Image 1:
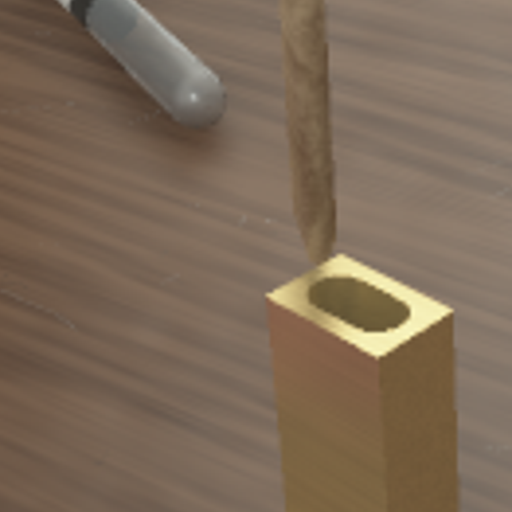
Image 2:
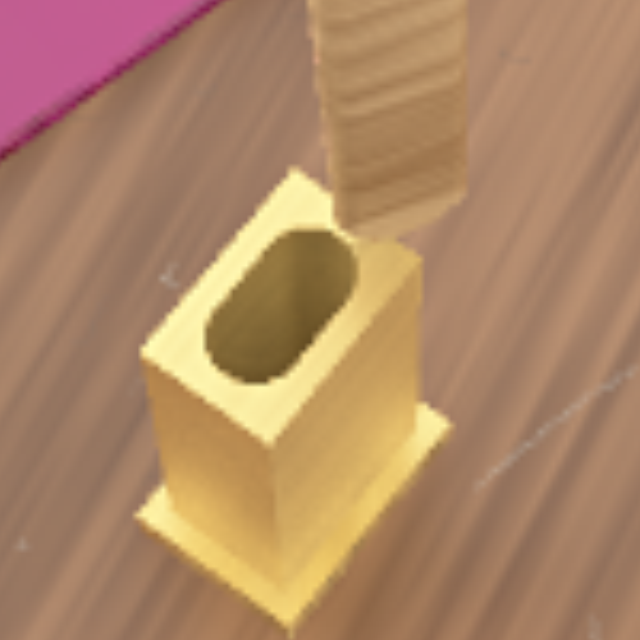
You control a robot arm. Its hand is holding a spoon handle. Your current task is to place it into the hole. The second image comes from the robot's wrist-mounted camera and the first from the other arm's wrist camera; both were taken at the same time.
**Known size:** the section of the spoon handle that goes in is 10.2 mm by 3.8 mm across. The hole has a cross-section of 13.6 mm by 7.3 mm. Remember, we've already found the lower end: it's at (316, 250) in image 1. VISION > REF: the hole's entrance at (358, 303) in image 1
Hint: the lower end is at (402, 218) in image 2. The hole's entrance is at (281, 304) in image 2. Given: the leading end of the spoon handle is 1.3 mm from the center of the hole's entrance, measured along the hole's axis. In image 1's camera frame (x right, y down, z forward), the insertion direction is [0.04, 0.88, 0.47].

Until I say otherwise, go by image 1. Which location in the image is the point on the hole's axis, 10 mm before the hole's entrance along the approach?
(353, 227)
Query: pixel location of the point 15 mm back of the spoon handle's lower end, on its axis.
(309, 139)
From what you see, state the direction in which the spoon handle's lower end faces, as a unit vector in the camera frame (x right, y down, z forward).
[0.02, 0.86, 0.50]
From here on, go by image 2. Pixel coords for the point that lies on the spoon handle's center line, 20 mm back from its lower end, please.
(394, 103)
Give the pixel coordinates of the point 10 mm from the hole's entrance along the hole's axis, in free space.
(277, 249)
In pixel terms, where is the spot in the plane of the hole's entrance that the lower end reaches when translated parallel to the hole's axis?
(402, 225)
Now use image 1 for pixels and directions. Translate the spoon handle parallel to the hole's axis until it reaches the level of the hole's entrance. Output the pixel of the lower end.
(316, 260)
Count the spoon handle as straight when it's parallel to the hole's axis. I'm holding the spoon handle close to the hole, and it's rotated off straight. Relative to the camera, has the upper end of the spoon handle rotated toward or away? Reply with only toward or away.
toward
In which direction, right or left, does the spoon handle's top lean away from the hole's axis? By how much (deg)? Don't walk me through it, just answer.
1° right
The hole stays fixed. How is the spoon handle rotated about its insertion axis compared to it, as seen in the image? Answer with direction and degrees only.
clockwise 31 degrees
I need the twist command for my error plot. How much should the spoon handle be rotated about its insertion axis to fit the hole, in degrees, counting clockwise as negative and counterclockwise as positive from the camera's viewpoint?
31°
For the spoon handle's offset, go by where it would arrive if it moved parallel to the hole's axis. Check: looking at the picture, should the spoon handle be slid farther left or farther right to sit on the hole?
Farther right
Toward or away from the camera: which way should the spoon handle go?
Toward the camera
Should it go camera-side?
Yes.
